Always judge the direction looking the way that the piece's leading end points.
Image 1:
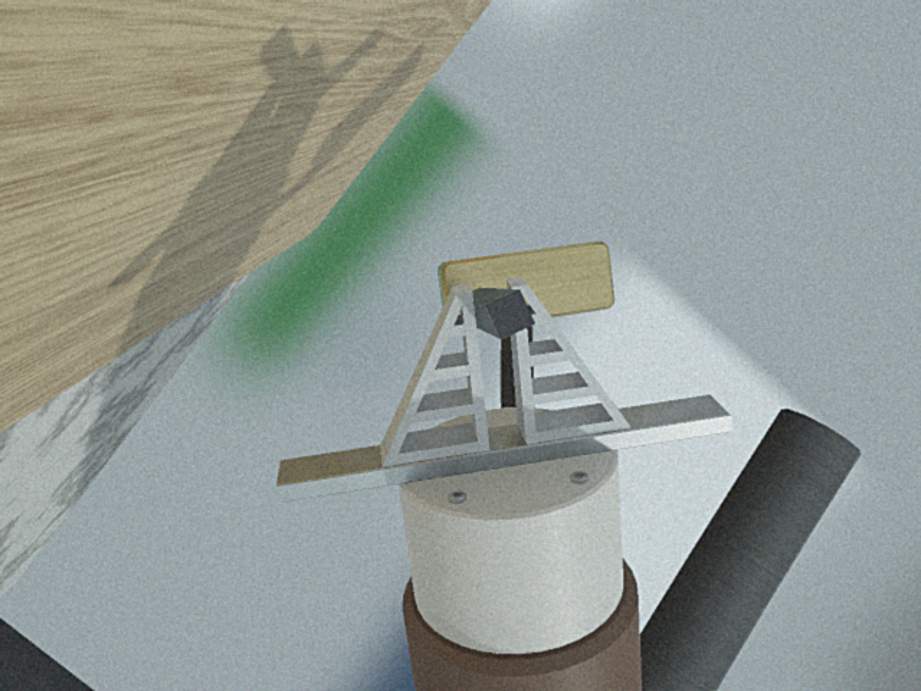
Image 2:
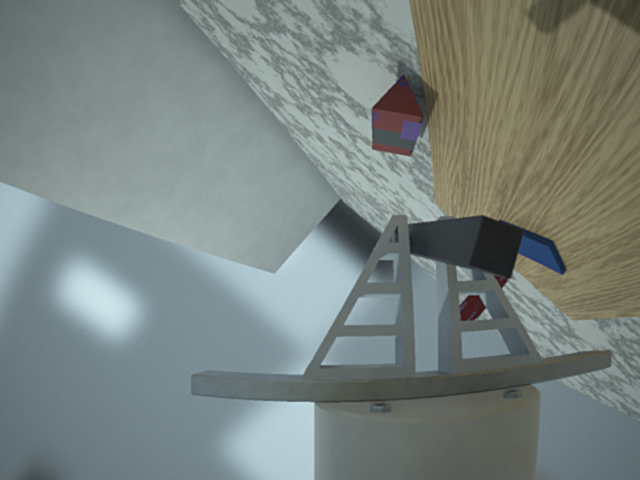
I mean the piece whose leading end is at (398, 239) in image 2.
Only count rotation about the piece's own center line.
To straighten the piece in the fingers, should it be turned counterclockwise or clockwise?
Counterclockwise

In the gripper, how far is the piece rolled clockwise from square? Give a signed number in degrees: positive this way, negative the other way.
17
